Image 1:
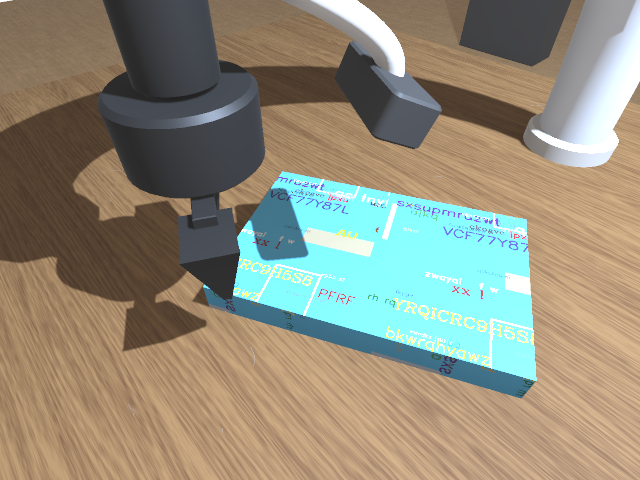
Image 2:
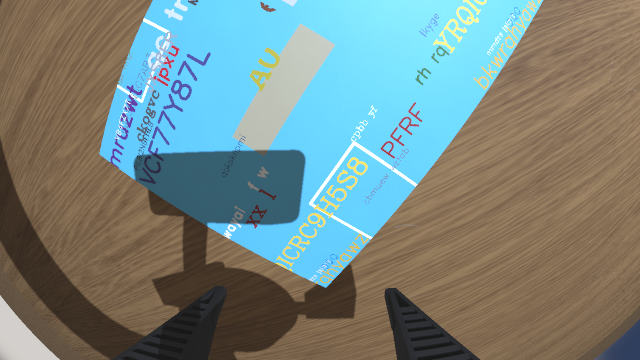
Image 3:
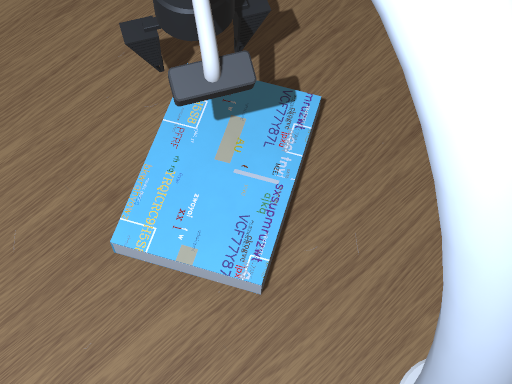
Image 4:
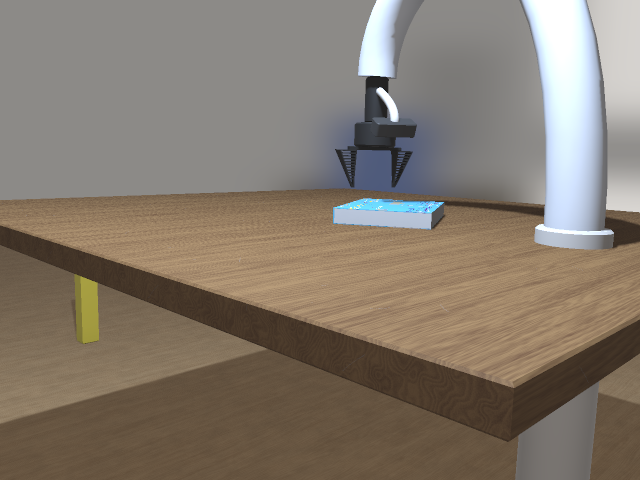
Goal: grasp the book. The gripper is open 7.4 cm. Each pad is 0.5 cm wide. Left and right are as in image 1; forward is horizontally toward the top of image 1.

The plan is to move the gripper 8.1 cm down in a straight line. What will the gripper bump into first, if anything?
The table
